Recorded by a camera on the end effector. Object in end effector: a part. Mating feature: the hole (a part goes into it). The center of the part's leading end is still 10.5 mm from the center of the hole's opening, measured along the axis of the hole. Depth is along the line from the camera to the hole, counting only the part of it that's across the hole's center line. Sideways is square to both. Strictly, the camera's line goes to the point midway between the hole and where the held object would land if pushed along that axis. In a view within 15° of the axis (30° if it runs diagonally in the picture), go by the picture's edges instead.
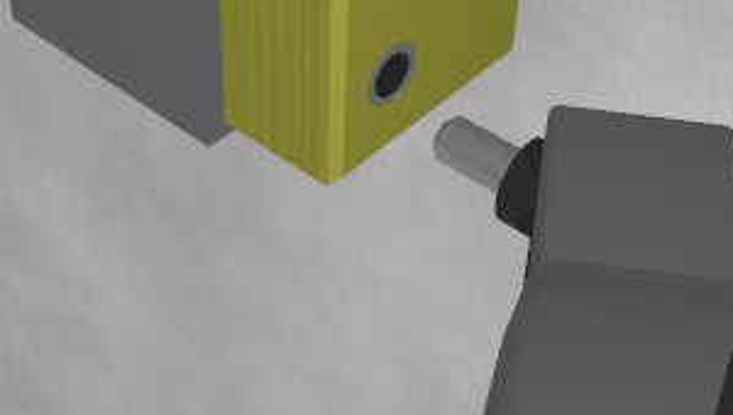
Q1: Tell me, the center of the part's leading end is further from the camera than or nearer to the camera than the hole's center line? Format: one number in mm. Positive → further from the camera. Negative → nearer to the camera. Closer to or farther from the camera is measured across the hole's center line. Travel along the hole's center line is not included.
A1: -0.5

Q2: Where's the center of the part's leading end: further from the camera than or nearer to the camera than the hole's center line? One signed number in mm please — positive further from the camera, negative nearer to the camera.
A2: -0.5
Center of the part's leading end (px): (444, 135)
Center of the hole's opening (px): (392, 74)
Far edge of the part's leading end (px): (451, 138)
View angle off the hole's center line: 59 degrees
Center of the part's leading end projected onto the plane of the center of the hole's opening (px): (376, 97)
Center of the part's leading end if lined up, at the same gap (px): (460, 111)
